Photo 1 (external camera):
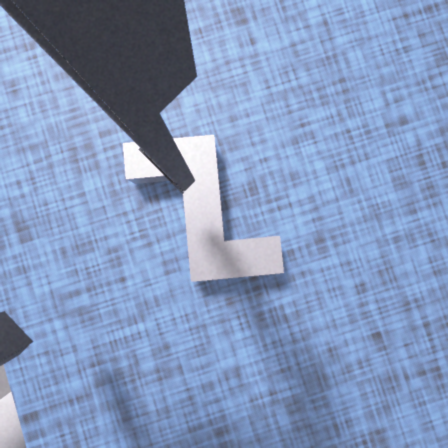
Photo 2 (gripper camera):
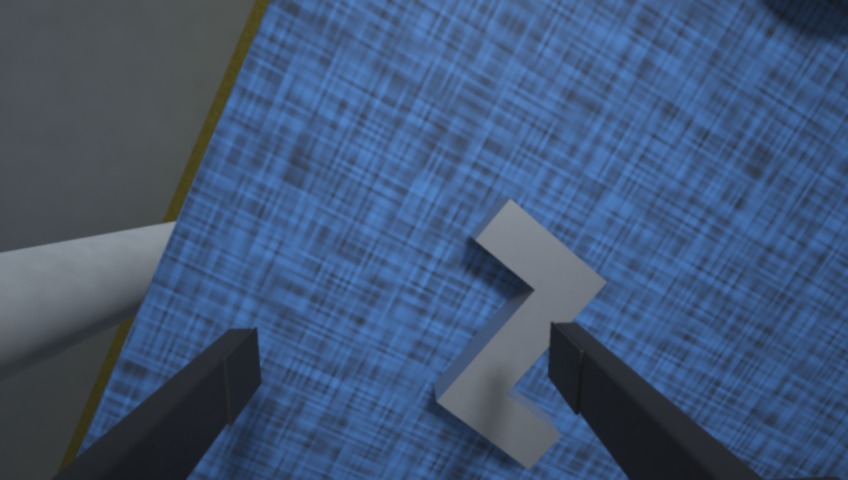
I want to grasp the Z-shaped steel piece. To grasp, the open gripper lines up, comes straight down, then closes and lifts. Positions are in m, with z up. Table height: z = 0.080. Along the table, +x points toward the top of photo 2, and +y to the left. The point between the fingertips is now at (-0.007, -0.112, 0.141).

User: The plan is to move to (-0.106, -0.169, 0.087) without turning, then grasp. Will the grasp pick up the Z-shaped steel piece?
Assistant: No
